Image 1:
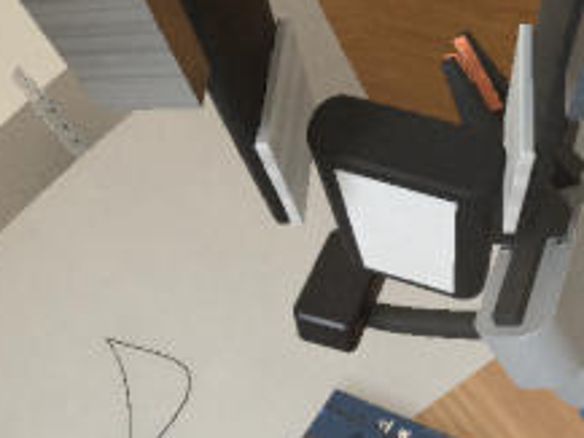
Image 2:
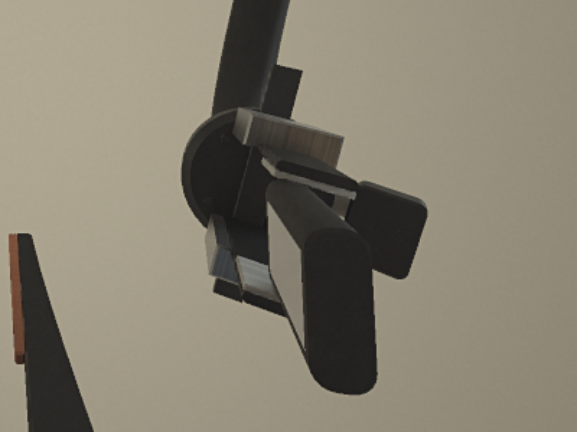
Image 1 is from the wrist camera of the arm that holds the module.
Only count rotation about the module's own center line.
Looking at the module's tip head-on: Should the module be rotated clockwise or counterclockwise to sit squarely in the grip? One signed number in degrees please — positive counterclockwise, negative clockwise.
-15
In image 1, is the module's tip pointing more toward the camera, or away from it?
away
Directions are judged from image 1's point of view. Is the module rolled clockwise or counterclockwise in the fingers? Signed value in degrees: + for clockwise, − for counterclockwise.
15
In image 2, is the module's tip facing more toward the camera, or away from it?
toward
